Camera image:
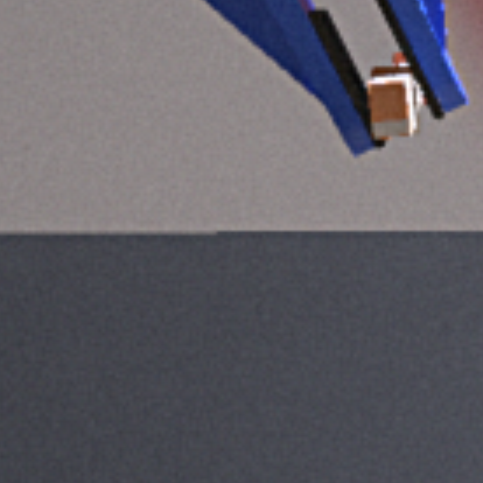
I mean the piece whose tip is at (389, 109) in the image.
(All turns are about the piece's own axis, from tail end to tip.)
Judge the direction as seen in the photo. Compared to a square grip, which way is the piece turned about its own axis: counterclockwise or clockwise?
Clockwise
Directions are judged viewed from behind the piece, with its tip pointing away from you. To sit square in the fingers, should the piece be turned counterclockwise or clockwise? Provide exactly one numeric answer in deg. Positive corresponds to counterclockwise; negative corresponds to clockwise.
-20
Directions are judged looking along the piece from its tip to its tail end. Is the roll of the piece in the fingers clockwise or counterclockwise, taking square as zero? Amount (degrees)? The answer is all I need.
Clockwise, 20°
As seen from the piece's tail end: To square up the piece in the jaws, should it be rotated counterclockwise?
No
